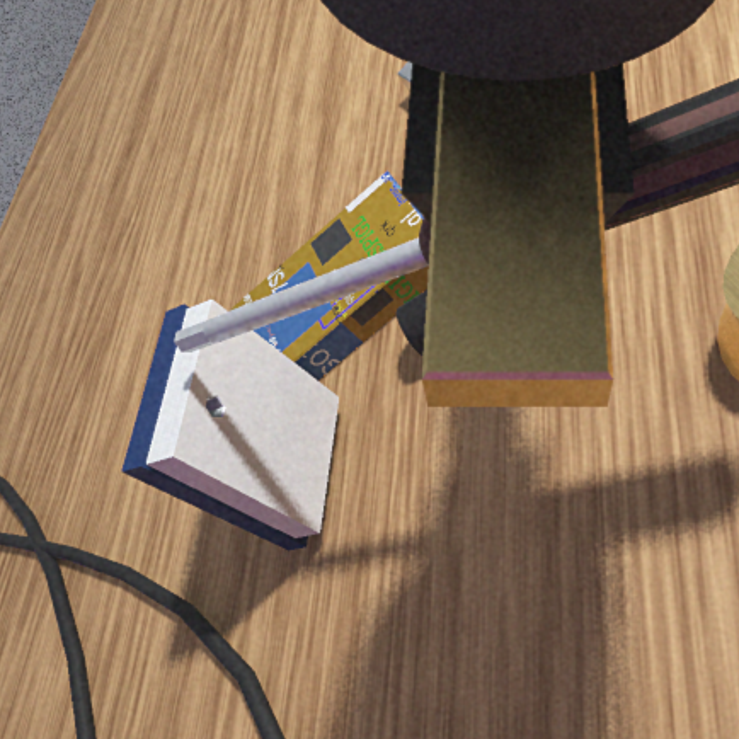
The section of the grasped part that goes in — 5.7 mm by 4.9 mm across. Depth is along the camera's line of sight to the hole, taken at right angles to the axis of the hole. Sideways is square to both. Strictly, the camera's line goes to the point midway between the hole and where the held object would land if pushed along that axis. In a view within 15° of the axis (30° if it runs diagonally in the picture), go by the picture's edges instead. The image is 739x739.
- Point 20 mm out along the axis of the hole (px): (274, 388)
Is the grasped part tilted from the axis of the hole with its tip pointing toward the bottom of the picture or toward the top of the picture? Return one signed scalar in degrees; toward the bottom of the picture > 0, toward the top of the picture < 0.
0
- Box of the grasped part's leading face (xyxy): [173, 332, 191, 352]
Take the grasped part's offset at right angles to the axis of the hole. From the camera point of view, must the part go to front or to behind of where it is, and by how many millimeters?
To behind, 6.4 mm
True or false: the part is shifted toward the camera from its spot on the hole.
True
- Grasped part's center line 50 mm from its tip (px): (348, 280)
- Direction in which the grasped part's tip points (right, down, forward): [-0.89, 0.18, 0.41]
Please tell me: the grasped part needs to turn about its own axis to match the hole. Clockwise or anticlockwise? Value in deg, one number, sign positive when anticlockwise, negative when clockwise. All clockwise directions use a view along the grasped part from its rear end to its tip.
-2
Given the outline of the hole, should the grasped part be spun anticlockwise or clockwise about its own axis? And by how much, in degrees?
Clockwise, 2°
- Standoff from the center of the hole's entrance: 5.2 mm
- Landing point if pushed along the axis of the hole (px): (167, 348)
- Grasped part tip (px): (182, 342)
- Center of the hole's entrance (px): (215, 406)
